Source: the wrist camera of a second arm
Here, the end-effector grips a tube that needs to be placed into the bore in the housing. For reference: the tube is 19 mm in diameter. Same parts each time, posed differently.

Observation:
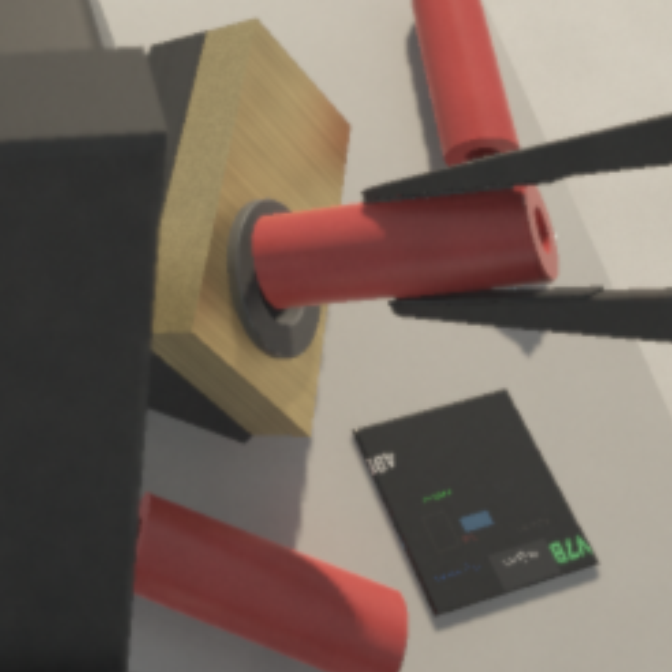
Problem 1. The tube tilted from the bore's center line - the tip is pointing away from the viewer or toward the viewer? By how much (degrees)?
toward, 7 deg

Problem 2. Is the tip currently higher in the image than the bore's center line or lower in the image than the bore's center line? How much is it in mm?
higher, 3.2 mm

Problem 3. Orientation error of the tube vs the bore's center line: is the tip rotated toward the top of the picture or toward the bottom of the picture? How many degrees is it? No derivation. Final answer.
down, 1 deg
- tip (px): [273, 261]
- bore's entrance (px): [281, 276]
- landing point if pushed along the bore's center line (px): [260, 263]

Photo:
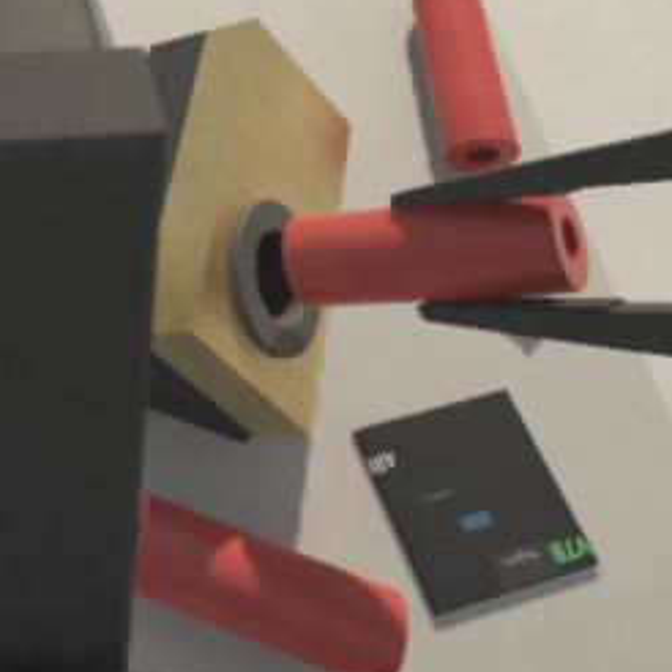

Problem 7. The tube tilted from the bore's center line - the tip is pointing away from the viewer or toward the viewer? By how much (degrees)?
toward, 2 deg

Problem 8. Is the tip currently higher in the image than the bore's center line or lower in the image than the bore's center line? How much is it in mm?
higher, 2.6 mm

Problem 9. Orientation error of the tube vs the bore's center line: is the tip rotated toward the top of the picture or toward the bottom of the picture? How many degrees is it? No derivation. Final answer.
up, 1 deg
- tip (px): [305, 261]
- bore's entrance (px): [281, 276]
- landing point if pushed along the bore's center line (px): [279, 264]

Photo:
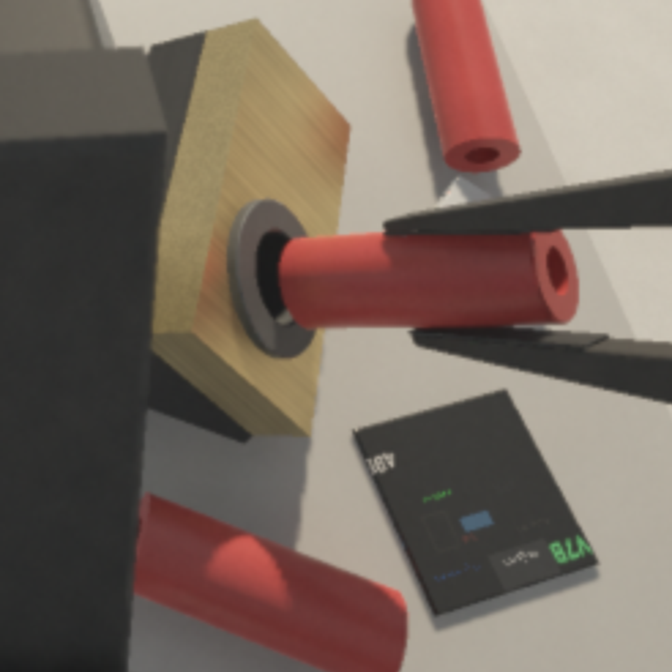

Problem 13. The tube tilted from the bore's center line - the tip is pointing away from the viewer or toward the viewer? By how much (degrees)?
away, 3 deg

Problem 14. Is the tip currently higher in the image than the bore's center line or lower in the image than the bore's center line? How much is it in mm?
lower, 1.8 mm

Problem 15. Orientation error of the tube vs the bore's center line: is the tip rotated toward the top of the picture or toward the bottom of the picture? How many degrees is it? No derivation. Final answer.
up, 1 deg
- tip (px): [305, 283]
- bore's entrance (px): [281, 276]
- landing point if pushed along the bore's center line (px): [292, 284]
